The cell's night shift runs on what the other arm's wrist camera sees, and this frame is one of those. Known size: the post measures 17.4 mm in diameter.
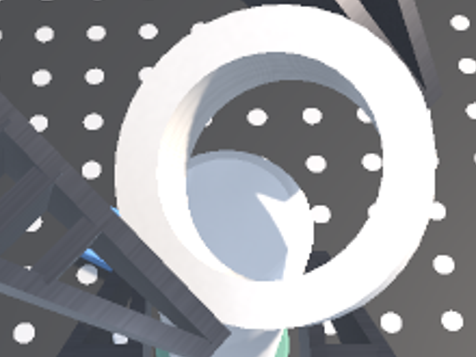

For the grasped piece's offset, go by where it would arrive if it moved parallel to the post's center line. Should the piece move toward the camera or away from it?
toward
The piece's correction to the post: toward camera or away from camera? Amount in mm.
Toward camera, 0.9 mm.
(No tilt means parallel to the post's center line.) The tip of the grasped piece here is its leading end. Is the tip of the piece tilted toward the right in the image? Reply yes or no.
yes
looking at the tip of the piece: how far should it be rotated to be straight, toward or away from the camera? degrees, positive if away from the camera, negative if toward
-18°
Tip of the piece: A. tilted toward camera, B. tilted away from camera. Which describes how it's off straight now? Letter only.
B
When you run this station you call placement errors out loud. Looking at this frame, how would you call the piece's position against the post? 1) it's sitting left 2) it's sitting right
2
